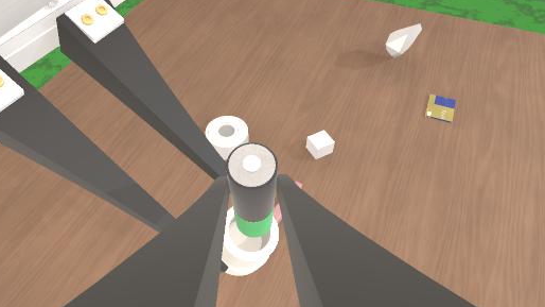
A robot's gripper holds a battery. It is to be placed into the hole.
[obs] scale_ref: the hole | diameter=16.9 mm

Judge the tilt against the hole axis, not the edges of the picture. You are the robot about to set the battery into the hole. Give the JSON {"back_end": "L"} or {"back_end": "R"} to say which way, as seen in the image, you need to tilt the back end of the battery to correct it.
{"back_end": "R"}
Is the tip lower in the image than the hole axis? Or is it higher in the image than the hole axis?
higher
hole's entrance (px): (250, 230)
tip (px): (254, 219)
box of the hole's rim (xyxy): [229, 210, 270, 251]
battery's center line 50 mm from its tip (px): (251, 164)
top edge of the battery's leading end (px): (253, 202)
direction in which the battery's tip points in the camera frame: [0.05, 0.44, 0.90]
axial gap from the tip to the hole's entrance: 0.0062 m
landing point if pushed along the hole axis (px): (250, 224)
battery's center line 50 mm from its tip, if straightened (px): (298, 166)
